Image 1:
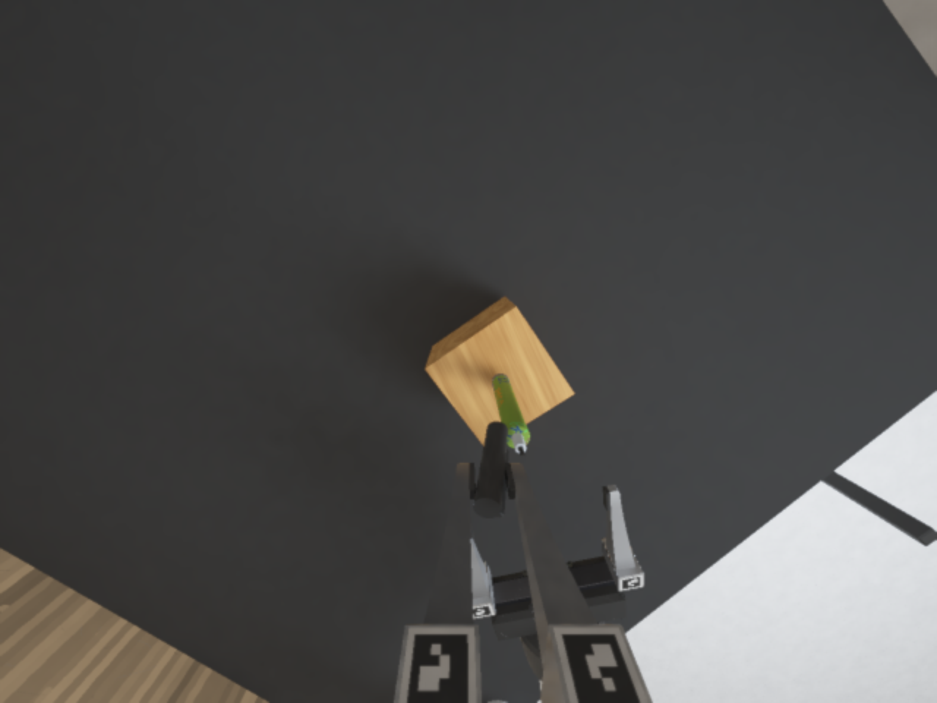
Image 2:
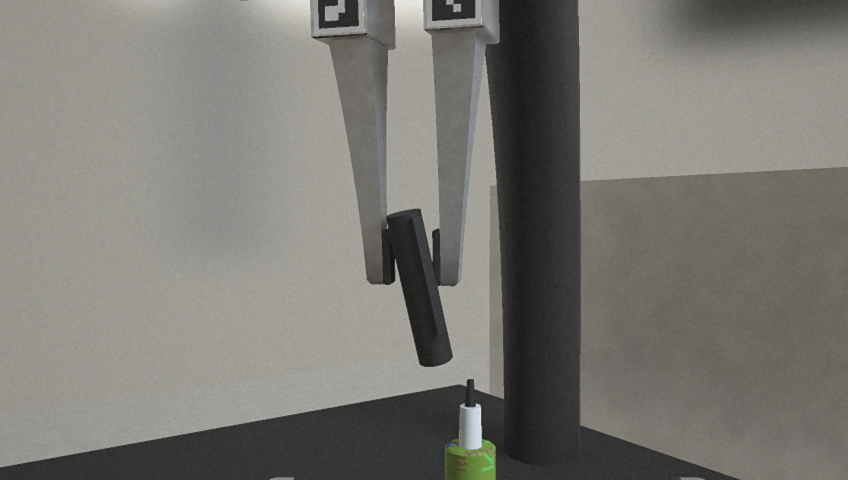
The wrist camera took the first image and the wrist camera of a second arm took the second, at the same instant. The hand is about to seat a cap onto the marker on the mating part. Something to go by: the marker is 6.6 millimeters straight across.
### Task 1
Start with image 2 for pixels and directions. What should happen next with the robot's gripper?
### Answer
Swing the cap's tail end 11.9° right and 8.4° to the far side, pivoting on its leading end. Shift the cap 10.3 mm right and 18.7 mm to the near side. Then slide it straight on.
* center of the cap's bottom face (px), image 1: [497, 429]
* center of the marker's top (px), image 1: [522, 456]
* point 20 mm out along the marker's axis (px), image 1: [530, 479]
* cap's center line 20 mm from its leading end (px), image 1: [493, 457]
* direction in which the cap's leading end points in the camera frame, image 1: [0.17, -0.41, 0.90]
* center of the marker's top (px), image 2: [470, 379]
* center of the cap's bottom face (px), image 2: [436, 360]
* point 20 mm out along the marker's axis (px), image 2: [470, 310]
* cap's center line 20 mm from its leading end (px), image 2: [422, 300]
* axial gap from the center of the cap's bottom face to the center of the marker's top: 1.4 mm
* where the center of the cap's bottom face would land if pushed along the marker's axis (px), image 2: [436, 365]
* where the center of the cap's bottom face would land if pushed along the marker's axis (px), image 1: [497, 428]
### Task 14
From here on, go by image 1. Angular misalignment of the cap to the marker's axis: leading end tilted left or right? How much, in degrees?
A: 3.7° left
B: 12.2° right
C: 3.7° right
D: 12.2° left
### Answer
B
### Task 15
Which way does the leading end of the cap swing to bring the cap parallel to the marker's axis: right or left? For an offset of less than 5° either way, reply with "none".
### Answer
left
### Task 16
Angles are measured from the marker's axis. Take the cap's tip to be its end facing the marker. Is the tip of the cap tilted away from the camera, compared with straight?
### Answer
No
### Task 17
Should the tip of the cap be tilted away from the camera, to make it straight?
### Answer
Yes
